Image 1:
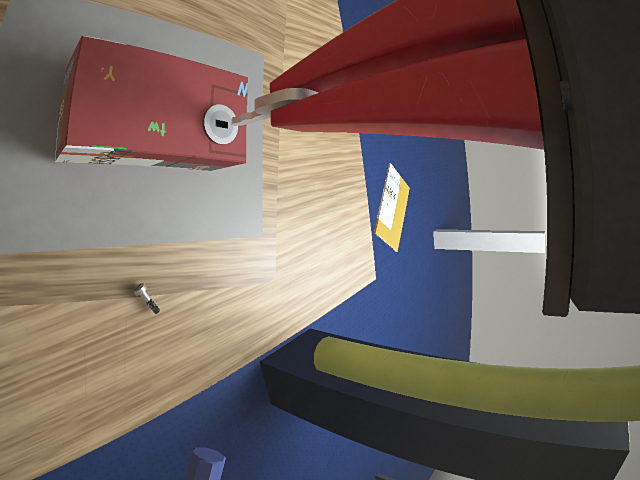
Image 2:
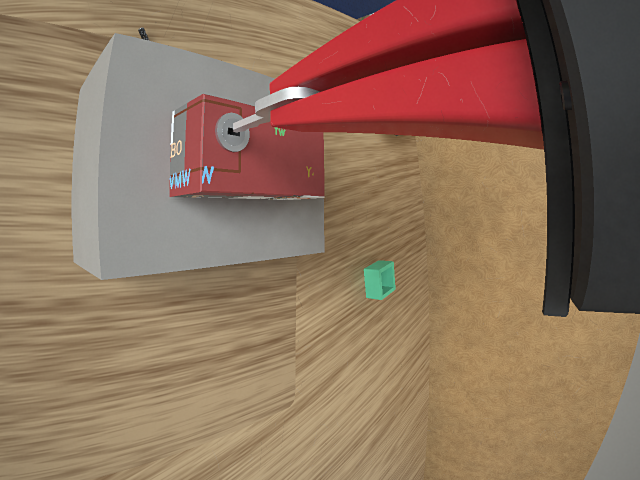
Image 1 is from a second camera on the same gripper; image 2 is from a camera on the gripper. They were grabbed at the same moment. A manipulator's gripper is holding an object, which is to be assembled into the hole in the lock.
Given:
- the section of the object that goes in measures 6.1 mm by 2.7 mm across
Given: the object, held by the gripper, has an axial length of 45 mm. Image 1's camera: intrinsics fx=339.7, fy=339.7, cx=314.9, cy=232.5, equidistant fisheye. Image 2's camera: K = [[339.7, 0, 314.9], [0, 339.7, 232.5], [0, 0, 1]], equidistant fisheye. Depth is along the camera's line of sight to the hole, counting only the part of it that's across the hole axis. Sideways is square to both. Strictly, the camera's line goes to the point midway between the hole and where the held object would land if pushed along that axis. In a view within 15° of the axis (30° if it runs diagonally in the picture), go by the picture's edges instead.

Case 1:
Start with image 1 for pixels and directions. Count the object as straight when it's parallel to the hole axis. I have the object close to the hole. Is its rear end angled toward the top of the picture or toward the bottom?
Bottom
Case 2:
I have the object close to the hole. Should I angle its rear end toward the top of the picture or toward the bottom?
Top
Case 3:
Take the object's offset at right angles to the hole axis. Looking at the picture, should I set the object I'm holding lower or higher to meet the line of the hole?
higher
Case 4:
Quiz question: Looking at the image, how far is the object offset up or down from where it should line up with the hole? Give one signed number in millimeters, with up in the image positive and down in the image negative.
-1.1 mm
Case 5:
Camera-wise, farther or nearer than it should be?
Farther
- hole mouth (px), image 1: [221, 124]
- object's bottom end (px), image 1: [233, 122]
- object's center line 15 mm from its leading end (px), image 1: [257, 115]
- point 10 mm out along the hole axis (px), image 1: [236, 118]
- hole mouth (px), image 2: [233, 131]
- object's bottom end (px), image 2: [235, 129]
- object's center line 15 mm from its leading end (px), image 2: [258, 119]
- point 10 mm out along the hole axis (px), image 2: [248, 127]
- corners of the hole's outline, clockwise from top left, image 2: [227, 127], [240, 129], [239, 136], [227, 134]
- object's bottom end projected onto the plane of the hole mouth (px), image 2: [228, 131]
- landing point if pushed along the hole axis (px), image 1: [226, 124]
